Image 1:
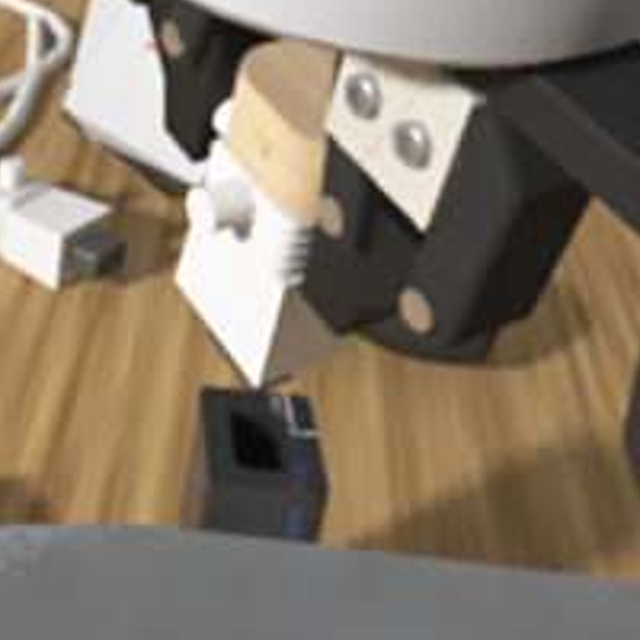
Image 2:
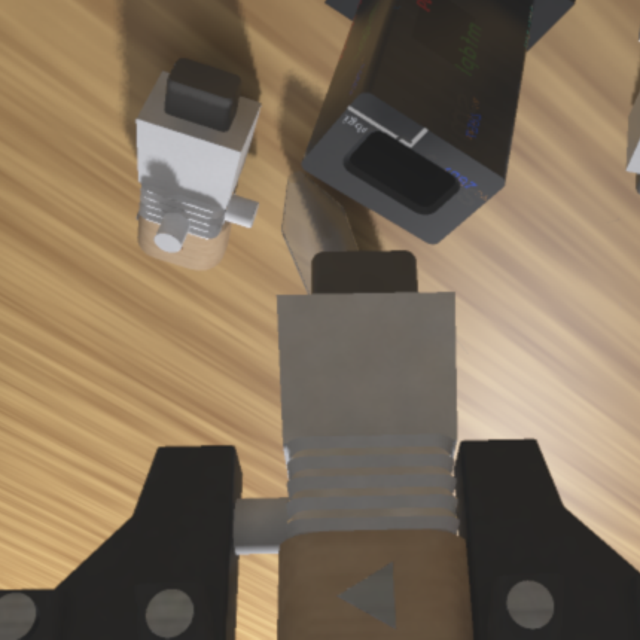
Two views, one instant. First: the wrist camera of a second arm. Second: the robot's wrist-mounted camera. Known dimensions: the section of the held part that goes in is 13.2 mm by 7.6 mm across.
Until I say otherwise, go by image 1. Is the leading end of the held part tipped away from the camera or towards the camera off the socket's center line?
Away
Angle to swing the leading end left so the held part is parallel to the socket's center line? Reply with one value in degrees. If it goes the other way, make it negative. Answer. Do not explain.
-3
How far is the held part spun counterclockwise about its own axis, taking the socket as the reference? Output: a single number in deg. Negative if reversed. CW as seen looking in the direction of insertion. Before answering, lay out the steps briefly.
Across its leading end, its midline runs from (225, 324) to (273, 387)
Matched to the socket, that would run from (246, 321) to (250, 390)
So it's rolled about 31° counterclockwise
=> 31
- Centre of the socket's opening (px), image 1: (261, 437)
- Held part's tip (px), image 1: (248, 355)
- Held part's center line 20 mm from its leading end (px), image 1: (275, 257)
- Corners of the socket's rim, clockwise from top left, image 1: (231, 406), (282, 411), (293, 469), (239, 464)
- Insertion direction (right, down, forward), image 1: [-0.12, 0.90, 0.42]
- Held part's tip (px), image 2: (363, 266)
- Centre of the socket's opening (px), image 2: (401, 174)
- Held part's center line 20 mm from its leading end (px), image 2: (367, 410)
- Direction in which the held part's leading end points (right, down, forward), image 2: [-0.02, -0.85, 0.53]
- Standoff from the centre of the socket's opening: 14.1 mm
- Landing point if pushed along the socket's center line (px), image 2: (384, 190)
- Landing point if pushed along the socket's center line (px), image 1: (233, 434)
